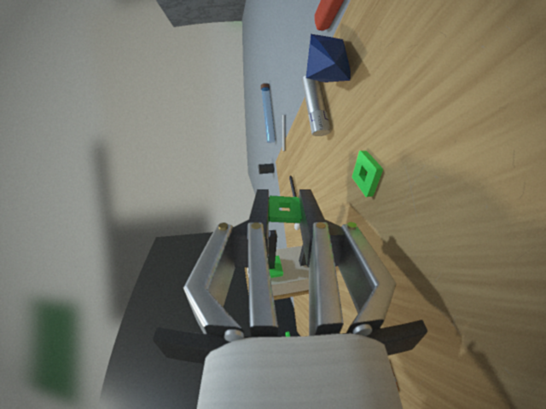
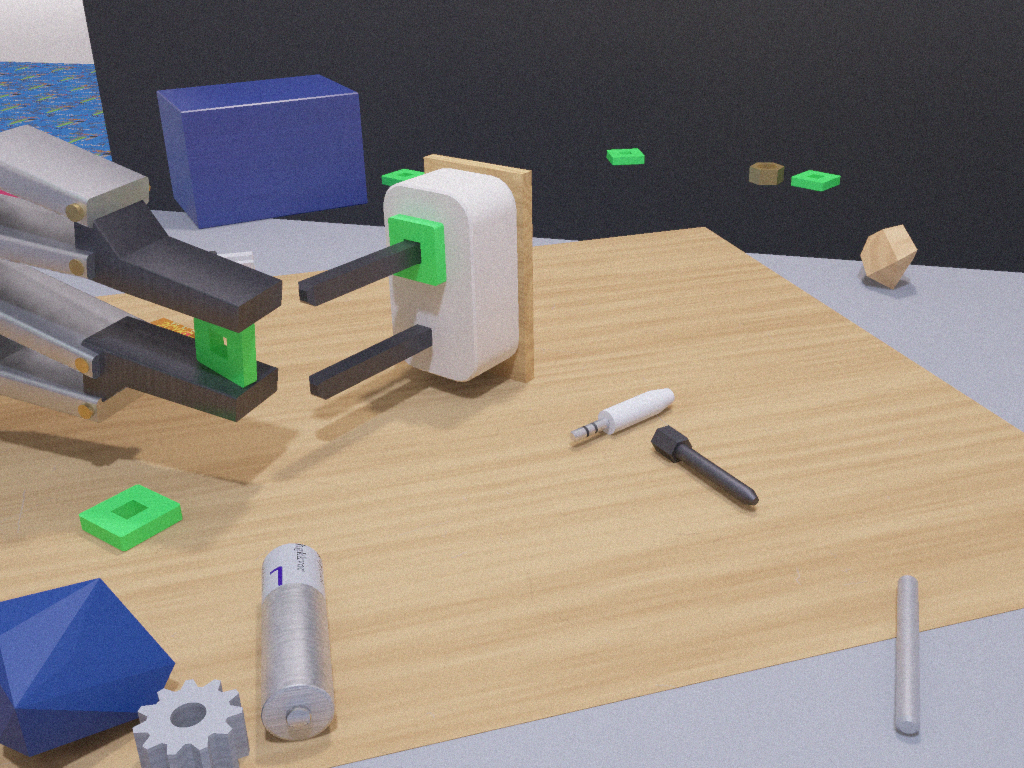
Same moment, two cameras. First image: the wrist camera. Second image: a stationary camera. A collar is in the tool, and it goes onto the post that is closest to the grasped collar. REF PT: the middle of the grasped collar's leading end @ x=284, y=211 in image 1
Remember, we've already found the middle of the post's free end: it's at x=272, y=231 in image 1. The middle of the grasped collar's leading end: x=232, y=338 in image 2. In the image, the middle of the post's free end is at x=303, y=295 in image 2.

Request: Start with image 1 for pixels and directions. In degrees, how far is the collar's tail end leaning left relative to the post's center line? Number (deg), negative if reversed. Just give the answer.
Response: -3
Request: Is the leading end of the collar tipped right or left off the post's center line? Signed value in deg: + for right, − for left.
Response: -3
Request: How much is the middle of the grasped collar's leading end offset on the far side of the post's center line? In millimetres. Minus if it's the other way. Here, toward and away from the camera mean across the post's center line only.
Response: -2.2
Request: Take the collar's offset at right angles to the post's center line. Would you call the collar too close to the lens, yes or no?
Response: Yes
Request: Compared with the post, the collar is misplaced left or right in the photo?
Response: Right
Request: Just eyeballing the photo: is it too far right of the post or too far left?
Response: It's too far right.
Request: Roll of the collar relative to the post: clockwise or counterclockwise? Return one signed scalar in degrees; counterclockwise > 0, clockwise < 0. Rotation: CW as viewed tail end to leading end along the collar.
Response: -11
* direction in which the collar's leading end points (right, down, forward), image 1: [-0.09, 0.73, 0.68]
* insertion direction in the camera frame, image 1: [-0.04, 0.72, 0.69]
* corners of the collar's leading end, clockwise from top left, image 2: x=206, y=294, x=255, y=321, x=257, y=381, x=210, y=353
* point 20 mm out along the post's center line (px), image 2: x=246, y=318
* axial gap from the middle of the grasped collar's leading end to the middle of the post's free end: 22.8 mm
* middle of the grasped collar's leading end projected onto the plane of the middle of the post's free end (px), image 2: x=296, y=311
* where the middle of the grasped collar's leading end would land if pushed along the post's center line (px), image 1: x=281, y=235
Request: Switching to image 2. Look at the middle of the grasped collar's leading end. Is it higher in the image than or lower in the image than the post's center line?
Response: lower
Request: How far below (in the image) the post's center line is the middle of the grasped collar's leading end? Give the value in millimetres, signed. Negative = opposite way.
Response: 3.3
